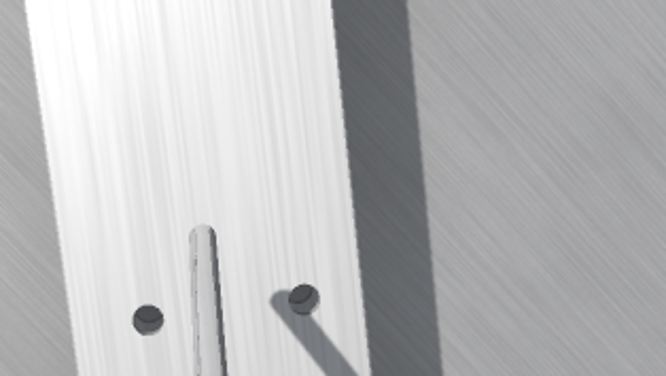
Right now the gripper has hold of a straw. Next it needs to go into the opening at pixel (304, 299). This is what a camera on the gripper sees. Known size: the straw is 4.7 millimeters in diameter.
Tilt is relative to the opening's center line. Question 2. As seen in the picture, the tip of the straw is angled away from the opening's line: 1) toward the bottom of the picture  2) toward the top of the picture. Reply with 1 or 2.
2

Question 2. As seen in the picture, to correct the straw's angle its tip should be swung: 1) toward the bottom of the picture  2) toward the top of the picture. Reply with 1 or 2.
1

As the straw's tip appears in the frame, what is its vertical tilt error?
Tip tilted up

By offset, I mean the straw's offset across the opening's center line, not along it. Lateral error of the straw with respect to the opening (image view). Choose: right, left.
Left

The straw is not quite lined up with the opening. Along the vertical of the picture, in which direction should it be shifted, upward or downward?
Downward

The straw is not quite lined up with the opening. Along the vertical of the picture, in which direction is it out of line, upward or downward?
Upward
